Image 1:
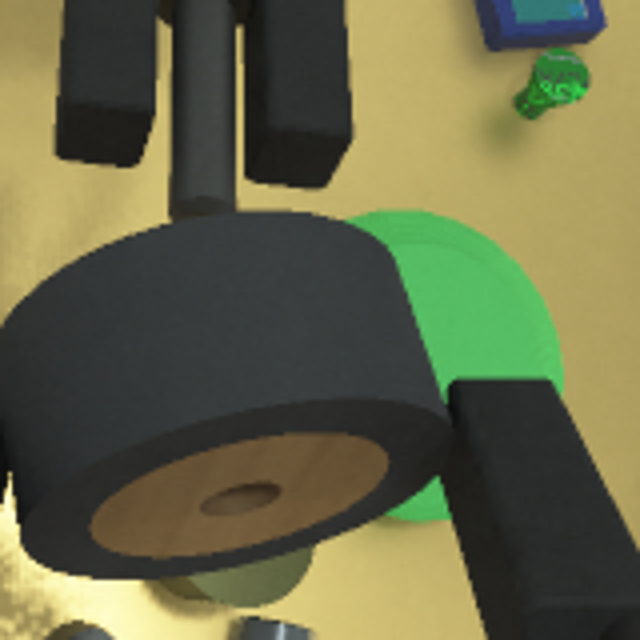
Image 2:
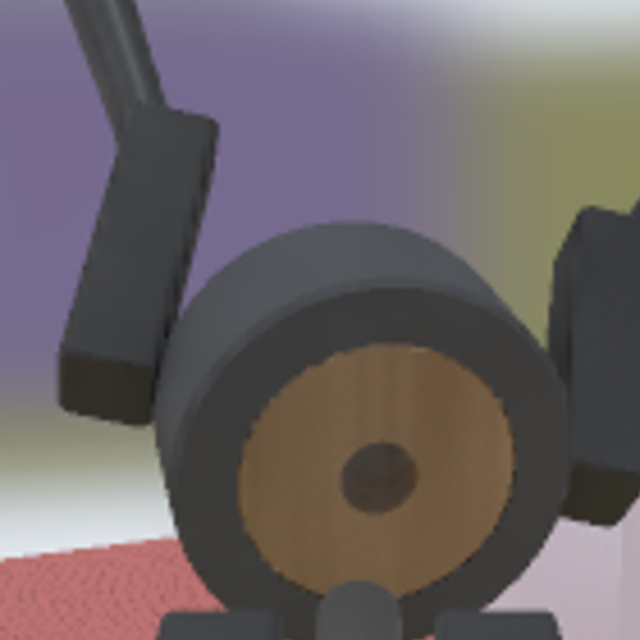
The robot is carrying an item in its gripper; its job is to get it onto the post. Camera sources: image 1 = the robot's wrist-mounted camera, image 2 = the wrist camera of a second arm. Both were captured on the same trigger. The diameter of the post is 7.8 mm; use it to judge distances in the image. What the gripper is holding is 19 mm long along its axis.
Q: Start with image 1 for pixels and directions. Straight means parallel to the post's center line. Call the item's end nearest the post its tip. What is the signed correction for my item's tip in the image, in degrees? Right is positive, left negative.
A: 13°

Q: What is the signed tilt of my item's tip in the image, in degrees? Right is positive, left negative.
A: -13°

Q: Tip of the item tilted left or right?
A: Left

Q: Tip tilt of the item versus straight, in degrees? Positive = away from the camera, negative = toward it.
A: +2°

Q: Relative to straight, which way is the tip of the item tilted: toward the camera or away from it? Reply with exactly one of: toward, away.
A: away

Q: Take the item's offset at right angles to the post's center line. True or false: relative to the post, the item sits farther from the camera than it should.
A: False

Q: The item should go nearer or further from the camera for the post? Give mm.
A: Further, 7.3 mm.

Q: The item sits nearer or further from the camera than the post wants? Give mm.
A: Nearer, 7.3 mm.
